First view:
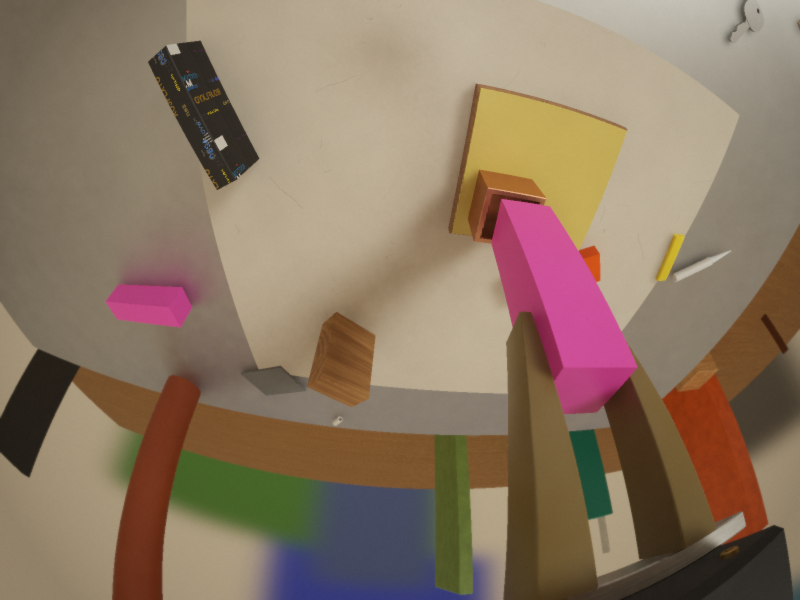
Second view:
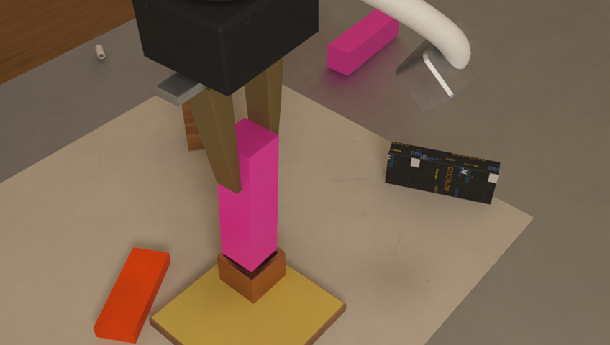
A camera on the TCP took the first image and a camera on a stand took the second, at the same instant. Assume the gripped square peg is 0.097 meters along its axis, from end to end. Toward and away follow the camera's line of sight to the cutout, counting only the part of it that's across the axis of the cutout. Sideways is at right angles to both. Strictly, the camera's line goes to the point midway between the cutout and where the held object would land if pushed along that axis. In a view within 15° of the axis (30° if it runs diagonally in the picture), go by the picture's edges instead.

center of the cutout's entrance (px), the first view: [509, 220]
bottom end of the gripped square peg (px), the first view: [520, 225]
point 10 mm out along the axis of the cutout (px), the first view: [514, 230]
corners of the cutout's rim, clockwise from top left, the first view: [492, 194], [539, 202], [524, 243], [480, 237]
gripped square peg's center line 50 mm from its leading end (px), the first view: [547, 289]
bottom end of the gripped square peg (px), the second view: [249, 250]
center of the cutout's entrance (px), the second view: [251, 253]
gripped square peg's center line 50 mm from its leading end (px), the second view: [248, 196]
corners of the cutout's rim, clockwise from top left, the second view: [223, 255], [250, 233], [278, 251], [251, 275]
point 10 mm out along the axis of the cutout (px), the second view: [250, 243]
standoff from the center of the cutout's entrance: 7.7 mm
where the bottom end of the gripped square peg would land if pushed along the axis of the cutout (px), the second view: [250, 258]
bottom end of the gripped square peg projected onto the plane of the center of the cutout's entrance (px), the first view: [516, 217]
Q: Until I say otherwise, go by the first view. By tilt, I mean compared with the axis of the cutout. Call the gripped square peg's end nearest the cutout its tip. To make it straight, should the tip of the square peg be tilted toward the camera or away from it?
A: The tip should be tilted 2° toward the camera.
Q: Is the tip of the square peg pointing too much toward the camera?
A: No
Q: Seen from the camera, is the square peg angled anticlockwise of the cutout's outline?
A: Yes
